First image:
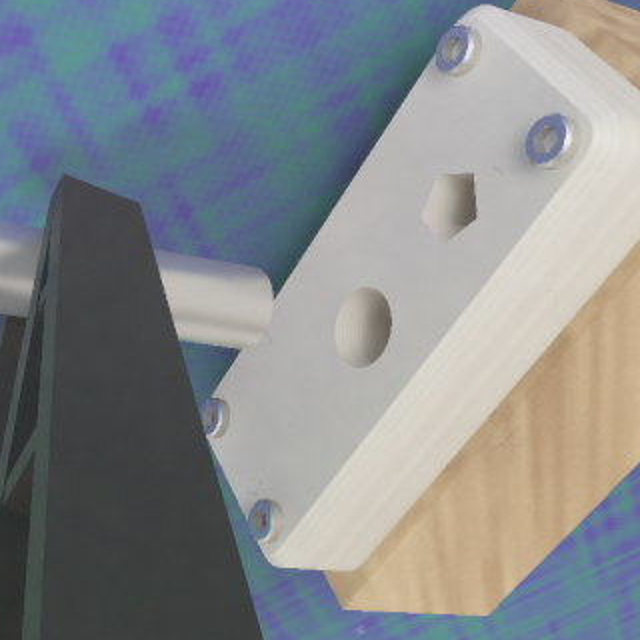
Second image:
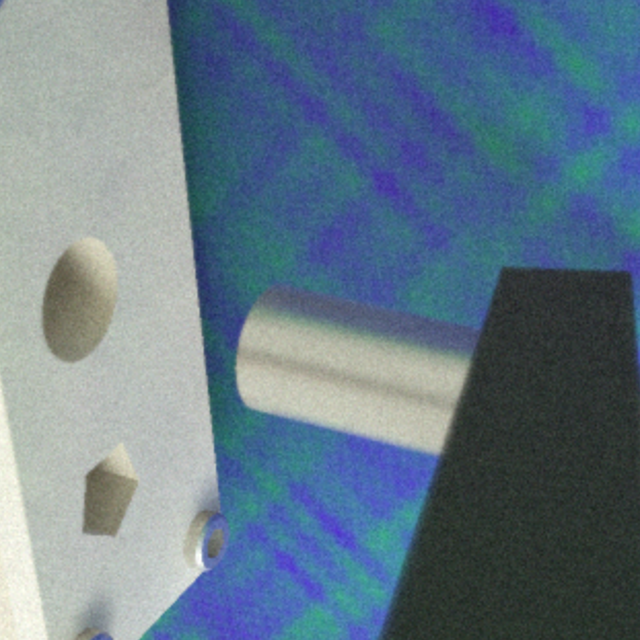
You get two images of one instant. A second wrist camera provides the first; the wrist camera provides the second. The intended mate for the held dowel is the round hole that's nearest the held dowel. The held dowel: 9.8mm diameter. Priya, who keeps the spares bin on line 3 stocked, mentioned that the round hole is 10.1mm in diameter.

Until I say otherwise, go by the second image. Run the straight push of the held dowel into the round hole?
Yes. It's lined up and straight, so slide it straight in.
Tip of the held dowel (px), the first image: (247, 308)
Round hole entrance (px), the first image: (362, 327)
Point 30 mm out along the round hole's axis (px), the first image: (154, 293)
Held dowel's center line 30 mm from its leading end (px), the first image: (17, 270)
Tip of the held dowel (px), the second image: (269, 347)
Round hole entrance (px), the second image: (80, 300)
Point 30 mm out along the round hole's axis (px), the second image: (420, 383)
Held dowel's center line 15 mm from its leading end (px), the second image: (448, 390)
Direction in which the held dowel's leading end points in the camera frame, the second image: [-0.90, -0.24, 0.36]
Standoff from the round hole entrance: 17.3 mm
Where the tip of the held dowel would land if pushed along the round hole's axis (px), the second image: (80, 301)
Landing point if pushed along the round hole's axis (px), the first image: (362, 327)
